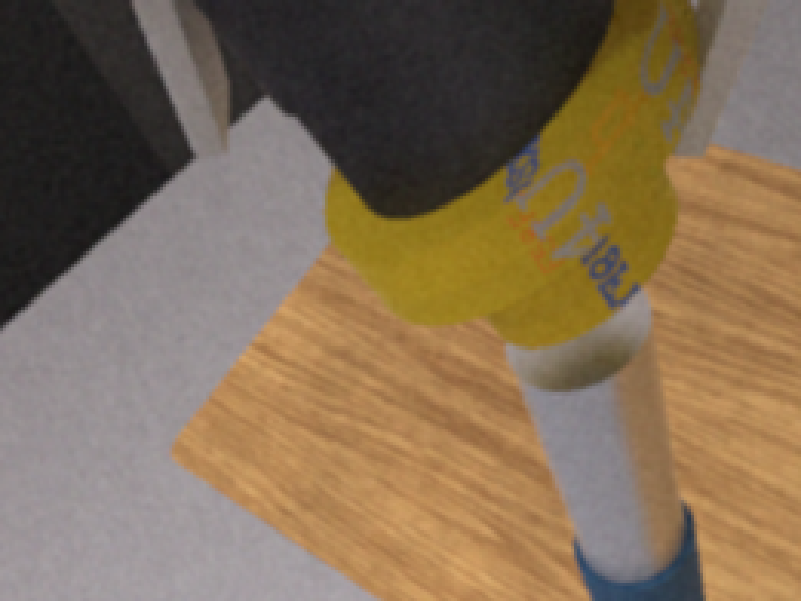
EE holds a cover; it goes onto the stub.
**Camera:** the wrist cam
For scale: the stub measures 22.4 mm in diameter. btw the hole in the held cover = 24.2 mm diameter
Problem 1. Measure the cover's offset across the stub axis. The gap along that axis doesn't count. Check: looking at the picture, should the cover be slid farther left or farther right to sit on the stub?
Farther left
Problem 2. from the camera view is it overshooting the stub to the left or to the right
to the right
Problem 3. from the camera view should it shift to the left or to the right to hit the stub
to the left
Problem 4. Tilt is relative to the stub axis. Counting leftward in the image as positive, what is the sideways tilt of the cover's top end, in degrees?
15°
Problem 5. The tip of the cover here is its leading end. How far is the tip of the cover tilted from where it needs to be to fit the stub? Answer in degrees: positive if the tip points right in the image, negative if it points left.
+15°
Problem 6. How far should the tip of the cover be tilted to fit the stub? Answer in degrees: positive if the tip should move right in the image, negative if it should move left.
-15°
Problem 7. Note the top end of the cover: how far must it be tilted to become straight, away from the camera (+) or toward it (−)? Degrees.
-9°
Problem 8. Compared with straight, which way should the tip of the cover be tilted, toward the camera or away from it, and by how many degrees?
Away from the camera, 9°
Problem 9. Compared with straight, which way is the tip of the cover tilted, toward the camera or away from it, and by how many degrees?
Toward the camera, 9°
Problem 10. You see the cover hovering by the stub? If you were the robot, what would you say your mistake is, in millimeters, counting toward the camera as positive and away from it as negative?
+4 mm
